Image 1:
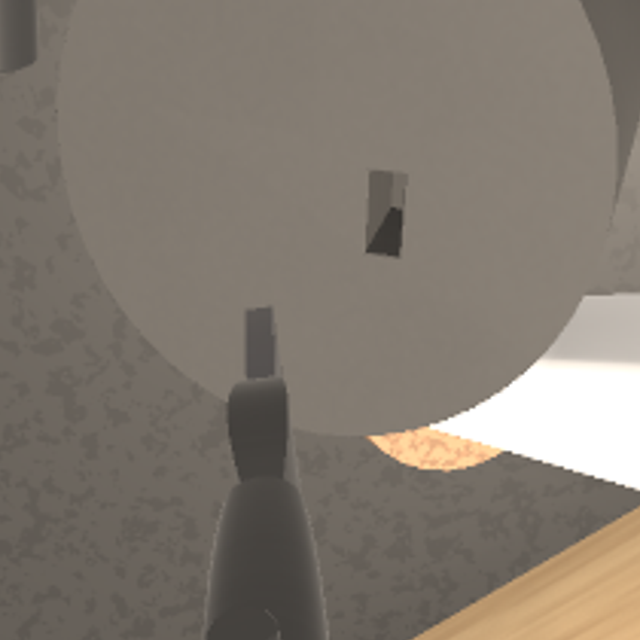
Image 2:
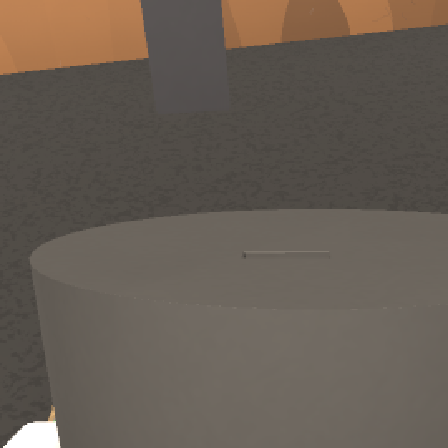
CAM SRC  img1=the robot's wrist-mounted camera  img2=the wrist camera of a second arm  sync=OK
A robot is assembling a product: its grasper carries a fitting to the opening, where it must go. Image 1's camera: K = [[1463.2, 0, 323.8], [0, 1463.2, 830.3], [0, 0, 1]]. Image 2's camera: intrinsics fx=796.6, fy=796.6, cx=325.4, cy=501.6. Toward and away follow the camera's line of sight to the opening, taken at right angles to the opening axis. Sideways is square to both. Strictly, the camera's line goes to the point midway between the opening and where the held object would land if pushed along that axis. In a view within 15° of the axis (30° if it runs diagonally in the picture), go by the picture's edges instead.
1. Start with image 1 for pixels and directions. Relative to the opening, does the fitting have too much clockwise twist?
No.

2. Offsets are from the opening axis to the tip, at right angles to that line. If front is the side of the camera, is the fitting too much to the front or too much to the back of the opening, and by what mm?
Too much to the back, 9.0 mm.

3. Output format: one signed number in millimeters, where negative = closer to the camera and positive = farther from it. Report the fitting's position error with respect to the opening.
9.0

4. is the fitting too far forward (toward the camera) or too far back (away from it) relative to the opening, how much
too far back, 9.0 mm

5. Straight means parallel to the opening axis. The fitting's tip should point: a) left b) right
b

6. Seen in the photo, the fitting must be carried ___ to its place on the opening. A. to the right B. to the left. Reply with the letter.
A

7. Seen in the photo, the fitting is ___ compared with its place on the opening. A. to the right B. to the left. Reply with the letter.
B
